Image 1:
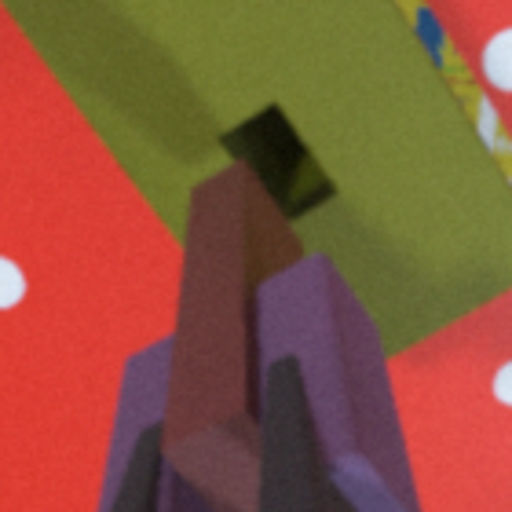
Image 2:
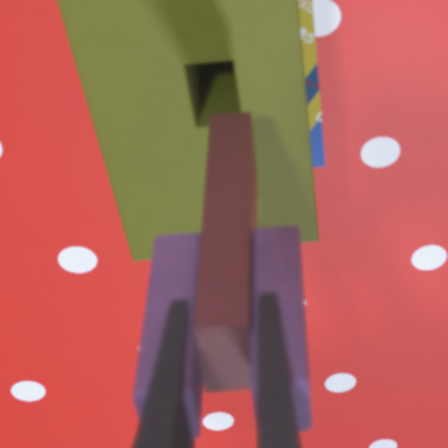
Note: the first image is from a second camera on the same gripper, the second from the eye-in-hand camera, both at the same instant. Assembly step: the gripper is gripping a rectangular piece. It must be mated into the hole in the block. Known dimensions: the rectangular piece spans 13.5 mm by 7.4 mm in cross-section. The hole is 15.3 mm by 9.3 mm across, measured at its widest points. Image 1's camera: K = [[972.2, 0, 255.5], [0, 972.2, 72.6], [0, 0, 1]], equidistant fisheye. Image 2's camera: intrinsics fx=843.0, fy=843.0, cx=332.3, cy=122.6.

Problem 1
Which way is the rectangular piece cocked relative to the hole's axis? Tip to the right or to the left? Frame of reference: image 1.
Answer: left
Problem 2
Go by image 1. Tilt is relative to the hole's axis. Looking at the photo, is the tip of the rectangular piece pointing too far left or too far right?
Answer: It's pointing too far left.
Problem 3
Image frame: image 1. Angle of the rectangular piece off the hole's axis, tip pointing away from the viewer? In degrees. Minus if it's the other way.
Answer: -1.4
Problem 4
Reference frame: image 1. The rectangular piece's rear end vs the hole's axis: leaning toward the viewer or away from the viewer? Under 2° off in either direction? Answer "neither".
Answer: neither
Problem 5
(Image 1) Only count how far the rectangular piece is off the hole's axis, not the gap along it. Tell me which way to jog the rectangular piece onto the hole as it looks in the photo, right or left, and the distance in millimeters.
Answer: Right, 3.5 millimeters
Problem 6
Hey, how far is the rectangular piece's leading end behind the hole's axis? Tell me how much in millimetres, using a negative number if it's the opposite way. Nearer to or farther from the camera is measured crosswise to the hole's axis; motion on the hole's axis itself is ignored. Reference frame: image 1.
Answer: 1.4
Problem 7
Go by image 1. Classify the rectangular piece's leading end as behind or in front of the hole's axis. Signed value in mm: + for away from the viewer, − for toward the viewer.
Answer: 1.4
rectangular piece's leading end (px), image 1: (247, 215)
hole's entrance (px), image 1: (278, 166)
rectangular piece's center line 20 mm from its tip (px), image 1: (248, 297)
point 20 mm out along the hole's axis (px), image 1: (276, 226)
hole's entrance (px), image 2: (214, 95)
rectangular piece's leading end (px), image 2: (234, 143)
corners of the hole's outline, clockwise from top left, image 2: (184, 66), (232, 61), (242, 123), (196, 128)
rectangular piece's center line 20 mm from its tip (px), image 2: (231, 214)
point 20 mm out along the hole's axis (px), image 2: (213, 161)
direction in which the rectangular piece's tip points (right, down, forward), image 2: [-0.08, -0.58, 0.81]
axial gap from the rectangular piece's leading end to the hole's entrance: 14.2 mm
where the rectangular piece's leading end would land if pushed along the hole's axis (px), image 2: (233, 97)
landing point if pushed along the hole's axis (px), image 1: (251, 174)
